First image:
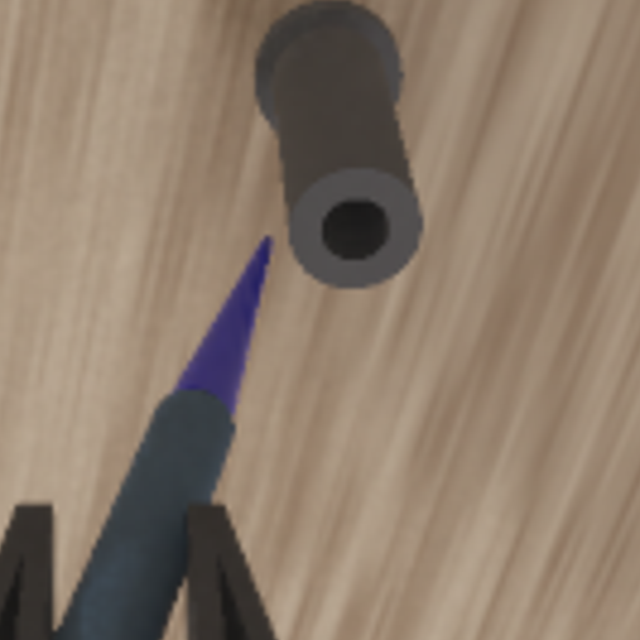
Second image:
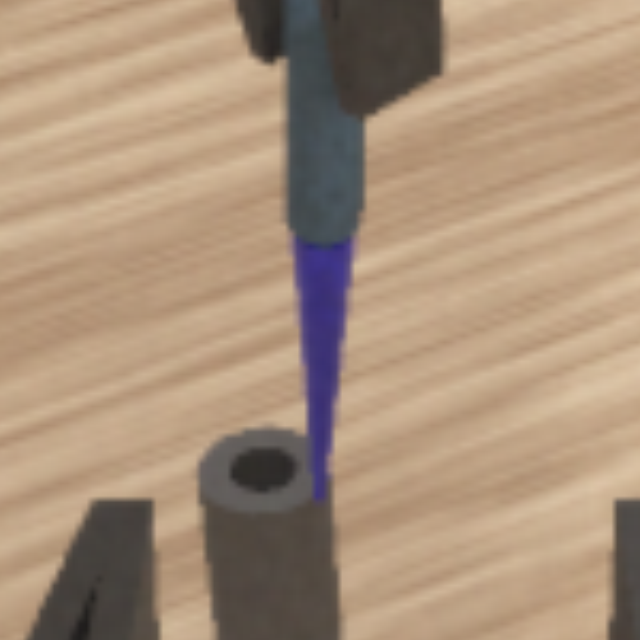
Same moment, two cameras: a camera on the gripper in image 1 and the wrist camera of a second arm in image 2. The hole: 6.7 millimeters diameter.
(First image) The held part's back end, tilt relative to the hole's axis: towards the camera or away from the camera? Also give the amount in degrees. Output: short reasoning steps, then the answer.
Leading end at (267, 241)
50 mm back along its center line: (162, 503)
If it were straight, that would be at (294, 553)
The difference has a component of 58.2 px towards the camera
At about 11.21 px/mm, that's 58.2 / 11.21 = 5.2 mm
Its back end leans asin(5.2 / 50) = 6° that way, so its leading end points away from the camera
=> Towards, 6°
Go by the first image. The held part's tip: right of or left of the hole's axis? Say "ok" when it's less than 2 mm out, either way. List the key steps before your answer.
Leading end at (267, 241), hole at (355, 230)
Gap along the axis ≈ 1.8 mm
Pushed straight in, it lands at (266, 232)
Its miss has a component of 88.3 px left
Scale that way ≈ 10.39 px/mm
Offset = 88.3 / 10.39 = 8.5 mm
=> Left
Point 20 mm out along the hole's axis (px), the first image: (374, 332)
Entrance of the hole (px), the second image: (263, 469)
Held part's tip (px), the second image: (320, 496)
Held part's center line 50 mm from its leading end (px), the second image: (325, 114)
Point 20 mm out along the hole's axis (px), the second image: (248, 303)
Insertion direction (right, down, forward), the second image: [0.04, 0.75, 0.66]
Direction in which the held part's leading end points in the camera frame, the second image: [-0.03, 0.61, 0.79]
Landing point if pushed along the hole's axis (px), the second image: (321, 511)
